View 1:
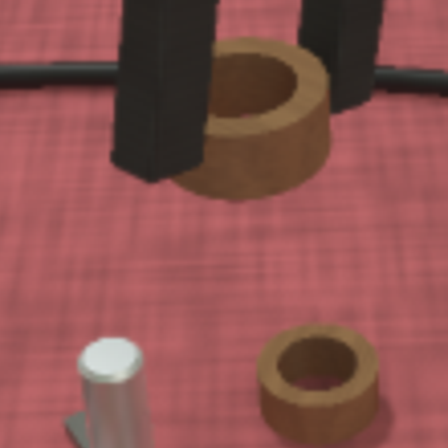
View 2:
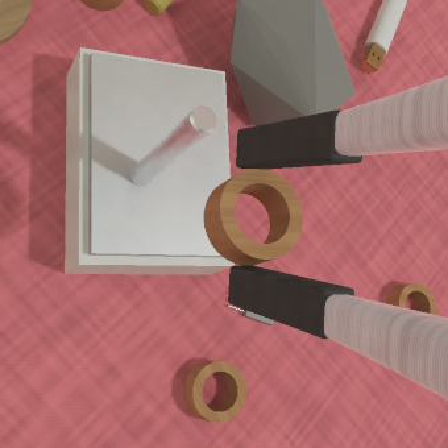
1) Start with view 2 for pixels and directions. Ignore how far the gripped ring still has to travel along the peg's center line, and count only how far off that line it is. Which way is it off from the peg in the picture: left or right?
Right
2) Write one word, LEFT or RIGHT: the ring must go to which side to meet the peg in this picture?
LEFT
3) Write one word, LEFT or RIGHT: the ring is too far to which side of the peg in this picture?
RIGHT
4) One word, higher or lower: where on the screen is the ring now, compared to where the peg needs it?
lower
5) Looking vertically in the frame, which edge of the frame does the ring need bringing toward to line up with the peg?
The top edge
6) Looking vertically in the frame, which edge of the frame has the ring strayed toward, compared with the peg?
The bottom edge
